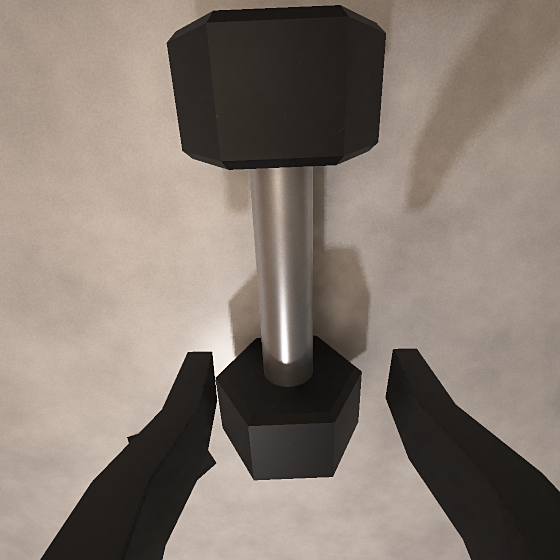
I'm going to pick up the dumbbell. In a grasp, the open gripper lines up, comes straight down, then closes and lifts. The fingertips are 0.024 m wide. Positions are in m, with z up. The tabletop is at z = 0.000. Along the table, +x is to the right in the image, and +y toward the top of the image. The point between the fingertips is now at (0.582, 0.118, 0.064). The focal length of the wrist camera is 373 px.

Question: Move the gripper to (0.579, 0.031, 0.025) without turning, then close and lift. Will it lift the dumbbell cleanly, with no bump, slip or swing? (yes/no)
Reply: no

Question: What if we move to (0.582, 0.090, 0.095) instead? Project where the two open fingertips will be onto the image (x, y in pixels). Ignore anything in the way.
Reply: (208, 503) and (403, 499)

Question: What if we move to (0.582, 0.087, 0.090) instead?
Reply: (211, 495) and (398, 491)
